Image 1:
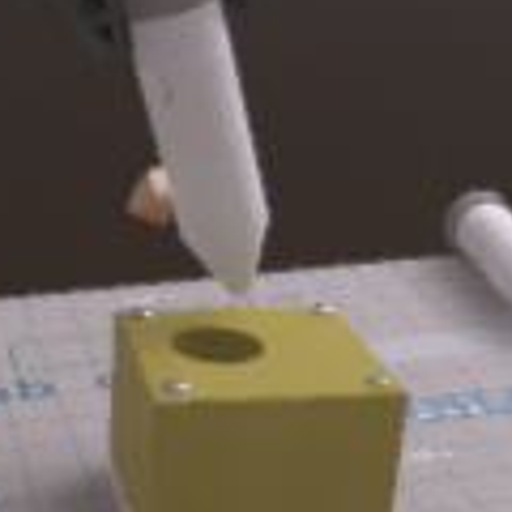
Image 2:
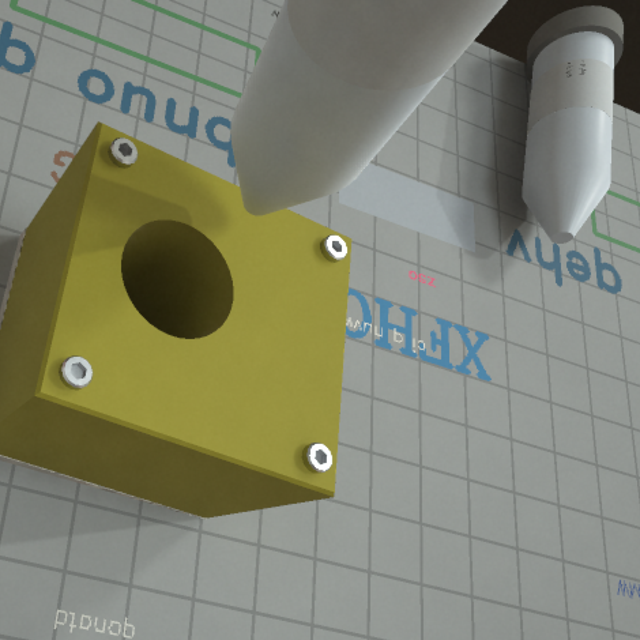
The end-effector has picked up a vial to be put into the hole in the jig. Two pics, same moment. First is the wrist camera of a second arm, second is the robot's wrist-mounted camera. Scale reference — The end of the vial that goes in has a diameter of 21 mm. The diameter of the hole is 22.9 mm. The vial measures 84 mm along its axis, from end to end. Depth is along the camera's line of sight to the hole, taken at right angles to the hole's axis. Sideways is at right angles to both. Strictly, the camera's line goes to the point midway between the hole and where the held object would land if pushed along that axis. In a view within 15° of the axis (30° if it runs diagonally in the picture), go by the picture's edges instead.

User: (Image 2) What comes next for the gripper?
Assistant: Tilt the vial's back end 11.4° toward the bottom of the picture and 15.7° away from the viewer, pivoting on its tip. Shift the vial 1.7 mm toward the bottom of the picture and 17.9 mm toward the viewer. Then slide it straight in.
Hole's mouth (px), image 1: [217, 345]
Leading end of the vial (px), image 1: [240, 291]
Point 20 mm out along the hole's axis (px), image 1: [223, 265]
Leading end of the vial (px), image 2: [257, 202]
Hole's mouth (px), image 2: [179, 278]
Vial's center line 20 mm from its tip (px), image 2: [303, 131]
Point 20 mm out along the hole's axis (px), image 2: [250, 221]
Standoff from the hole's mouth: 7.6 mm
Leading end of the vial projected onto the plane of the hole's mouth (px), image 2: [231, 224]
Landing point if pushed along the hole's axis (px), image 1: [238, 320]
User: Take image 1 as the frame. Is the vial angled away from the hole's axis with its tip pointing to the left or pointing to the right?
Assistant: Right
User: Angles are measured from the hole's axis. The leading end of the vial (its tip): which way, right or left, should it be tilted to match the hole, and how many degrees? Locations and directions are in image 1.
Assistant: Left, 16.0°
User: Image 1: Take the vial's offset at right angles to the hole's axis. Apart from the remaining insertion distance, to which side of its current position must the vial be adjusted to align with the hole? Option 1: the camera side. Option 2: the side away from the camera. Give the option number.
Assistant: 1
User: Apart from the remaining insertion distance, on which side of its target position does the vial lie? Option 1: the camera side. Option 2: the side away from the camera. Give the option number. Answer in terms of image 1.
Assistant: 2
